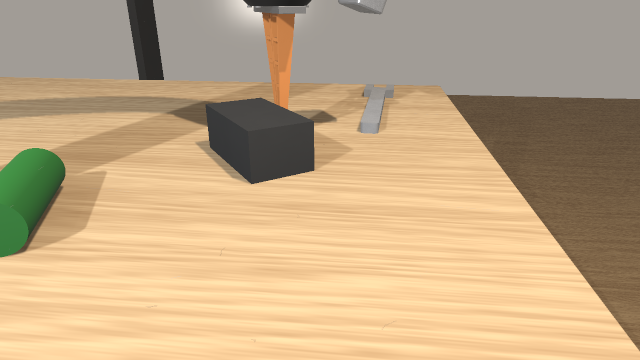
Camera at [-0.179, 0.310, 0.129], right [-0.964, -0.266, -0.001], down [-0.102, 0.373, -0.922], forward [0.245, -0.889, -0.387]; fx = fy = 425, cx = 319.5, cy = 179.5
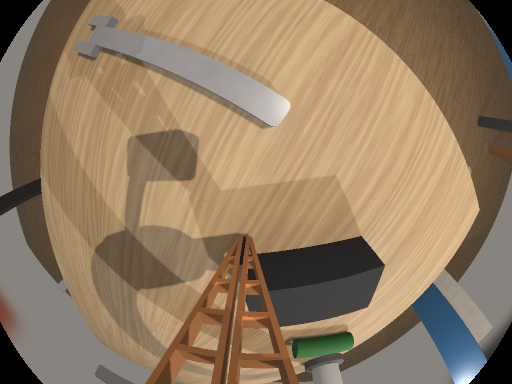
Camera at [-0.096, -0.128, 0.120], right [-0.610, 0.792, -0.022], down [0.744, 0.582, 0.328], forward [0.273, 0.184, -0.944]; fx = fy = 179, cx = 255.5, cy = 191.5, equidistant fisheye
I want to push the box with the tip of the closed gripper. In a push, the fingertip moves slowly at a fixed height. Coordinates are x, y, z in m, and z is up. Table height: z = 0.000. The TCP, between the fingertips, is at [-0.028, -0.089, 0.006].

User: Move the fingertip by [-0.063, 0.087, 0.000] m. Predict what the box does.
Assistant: It slides along with almost no turn.
